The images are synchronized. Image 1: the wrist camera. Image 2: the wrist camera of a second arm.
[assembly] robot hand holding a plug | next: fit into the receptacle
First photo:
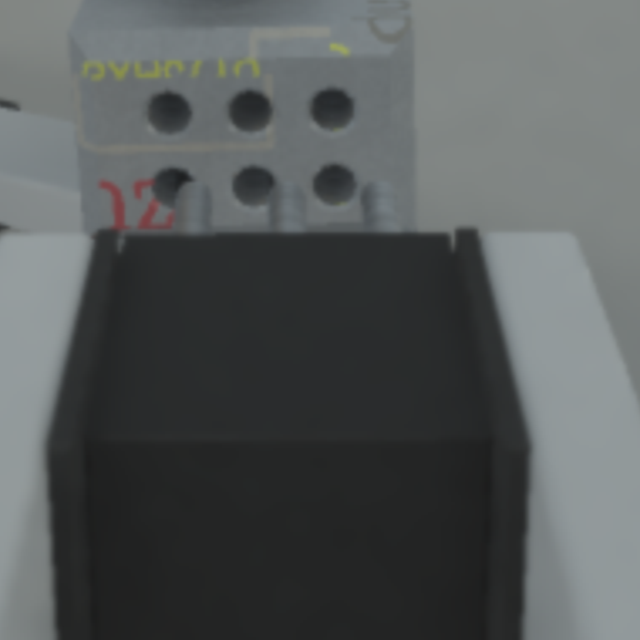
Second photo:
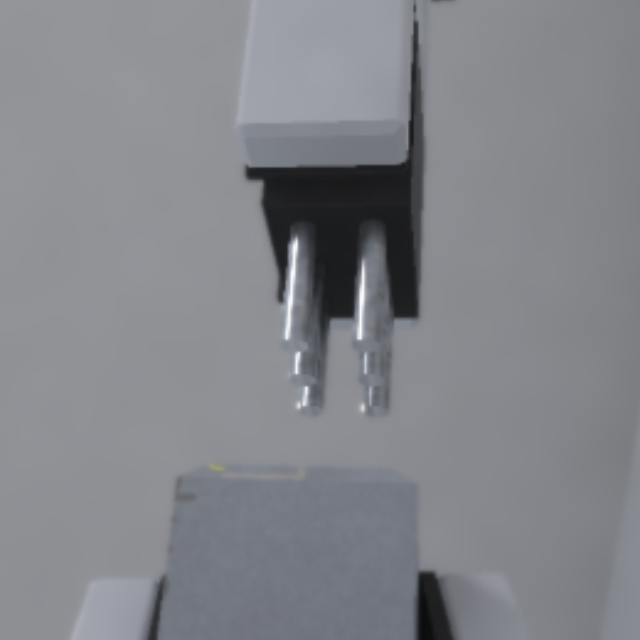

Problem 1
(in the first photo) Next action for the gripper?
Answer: Shift the plug 4 mm left. Then slide it straight in.
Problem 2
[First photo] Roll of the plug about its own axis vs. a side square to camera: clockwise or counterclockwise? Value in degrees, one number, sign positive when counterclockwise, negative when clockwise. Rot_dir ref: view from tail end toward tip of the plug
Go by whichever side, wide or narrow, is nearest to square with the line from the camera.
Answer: 0
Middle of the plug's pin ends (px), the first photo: (286, 239)
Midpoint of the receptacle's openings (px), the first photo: (252, 151)
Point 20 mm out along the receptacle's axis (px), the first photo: (241, 242)
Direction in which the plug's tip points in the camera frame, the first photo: [0.01, -0.28, 0.96]
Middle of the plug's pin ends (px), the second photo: (337, 380)
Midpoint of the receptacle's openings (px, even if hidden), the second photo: (321, 522)
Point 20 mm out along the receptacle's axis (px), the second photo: (331, 354)
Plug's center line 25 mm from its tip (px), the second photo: (349, 204)
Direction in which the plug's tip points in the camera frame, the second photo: [-0.09, 0.88, -0.47]
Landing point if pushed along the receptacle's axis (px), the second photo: (328, 534)
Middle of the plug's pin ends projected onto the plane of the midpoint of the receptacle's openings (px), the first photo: (292, 154)
